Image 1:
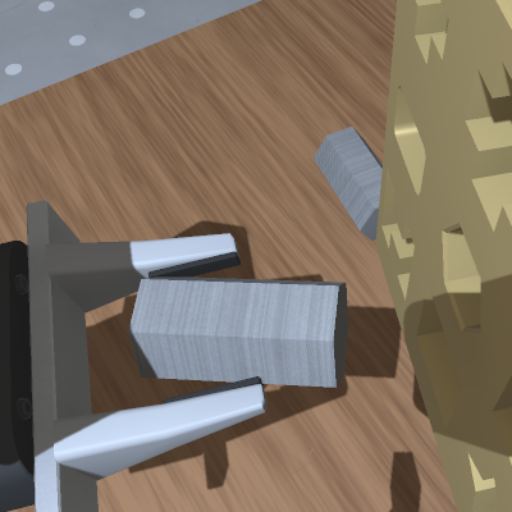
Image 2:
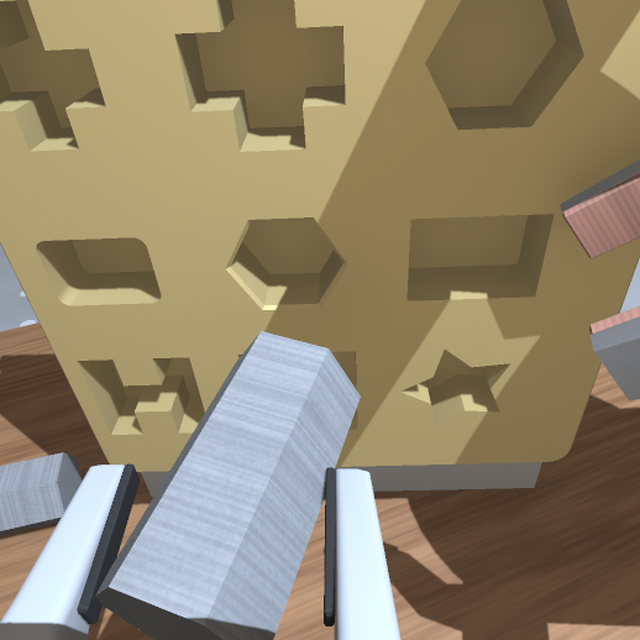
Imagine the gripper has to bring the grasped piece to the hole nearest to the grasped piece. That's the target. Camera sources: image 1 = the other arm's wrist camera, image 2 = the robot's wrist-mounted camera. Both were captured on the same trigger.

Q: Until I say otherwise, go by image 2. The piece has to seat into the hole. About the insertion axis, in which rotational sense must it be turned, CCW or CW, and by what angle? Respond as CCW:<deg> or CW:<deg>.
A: CCW:5
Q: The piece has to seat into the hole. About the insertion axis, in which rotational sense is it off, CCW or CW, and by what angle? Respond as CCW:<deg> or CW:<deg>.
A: CW:5
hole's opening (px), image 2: (286, 266)
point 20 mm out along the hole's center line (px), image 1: (387, 293)
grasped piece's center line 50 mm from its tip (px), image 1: (161, 325)
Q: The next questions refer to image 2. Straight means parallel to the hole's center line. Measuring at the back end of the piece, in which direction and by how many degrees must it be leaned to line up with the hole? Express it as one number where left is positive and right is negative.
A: -17°
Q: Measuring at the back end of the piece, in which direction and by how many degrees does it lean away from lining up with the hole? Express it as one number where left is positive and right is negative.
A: +17°
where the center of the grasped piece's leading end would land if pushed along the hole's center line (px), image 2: (304, 294)
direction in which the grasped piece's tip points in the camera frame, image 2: [0.31, -0.66, 0.69]
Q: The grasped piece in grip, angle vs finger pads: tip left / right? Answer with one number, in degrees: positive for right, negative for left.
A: 18
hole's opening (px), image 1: (460, 279)
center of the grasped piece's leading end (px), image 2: (296, 378)
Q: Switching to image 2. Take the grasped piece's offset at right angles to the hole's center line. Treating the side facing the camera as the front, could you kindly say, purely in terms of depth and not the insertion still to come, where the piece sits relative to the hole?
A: Behind it
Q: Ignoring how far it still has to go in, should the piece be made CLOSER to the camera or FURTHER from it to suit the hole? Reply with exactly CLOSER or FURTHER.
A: CLOSER
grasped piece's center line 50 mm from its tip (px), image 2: (183, 613)
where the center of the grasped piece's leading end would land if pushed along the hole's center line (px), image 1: (459, 309)
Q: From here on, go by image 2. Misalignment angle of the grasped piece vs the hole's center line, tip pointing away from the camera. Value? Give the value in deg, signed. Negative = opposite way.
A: -9
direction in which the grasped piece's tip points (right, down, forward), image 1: [0.99, 0.03, -0.12]
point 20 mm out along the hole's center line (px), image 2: (279, 311)
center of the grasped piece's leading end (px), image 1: (341, 333)
